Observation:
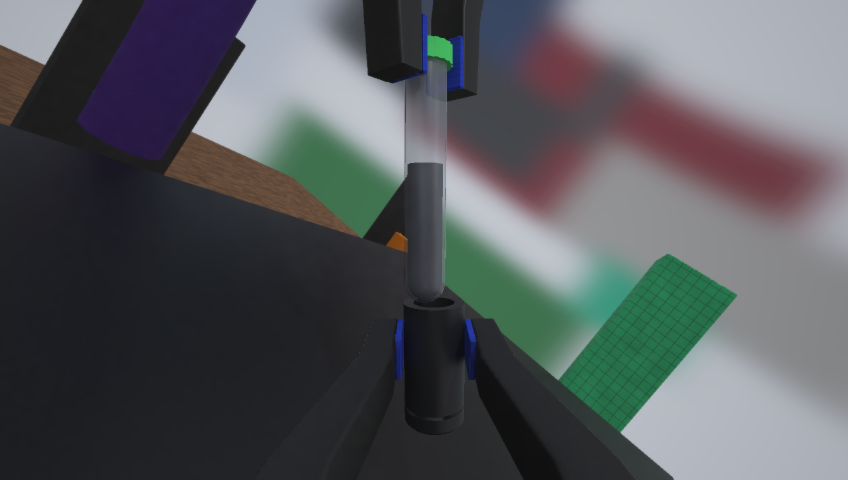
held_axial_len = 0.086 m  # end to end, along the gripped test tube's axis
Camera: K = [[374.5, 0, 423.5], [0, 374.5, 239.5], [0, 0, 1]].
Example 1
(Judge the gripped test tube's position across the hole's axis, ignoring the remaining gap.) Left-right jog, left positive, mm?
-3.4 mm
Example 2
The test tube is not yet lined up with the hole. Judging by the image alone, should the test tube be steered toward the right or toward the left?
Toward the right
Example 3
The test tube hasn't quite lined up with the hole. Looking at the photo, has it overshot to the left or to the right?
It has overshot to the left.
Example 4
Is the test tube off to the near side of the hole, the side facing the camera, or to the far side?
near
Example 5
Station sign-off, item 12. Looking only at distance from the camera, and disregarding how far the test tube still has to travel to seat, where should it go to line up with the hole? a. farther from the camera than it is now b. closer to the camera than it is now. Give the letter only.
a
